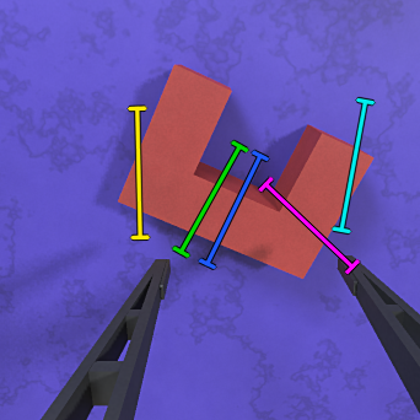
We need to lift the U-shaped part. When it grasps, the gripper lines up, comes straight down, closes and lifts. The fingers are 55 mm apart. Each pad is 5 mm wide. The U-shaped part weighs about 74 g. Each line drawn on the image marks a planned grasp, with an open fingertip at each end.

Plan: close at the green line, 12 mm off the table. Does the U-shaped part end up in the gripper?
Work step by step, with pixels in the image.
Open fingertips: (181, 251) and (239, 146)
Way in: clear.
The fingers overlap it by 11 mm from their tips.
Width at the pads: 22 mm
Once gripped, the pads press on it head-on.
Weight: about 74 g
Center of mass: (237, 180), 16 mm horizontally from the middle of where it's gripped
The pads can hold that.
Answer: Yes
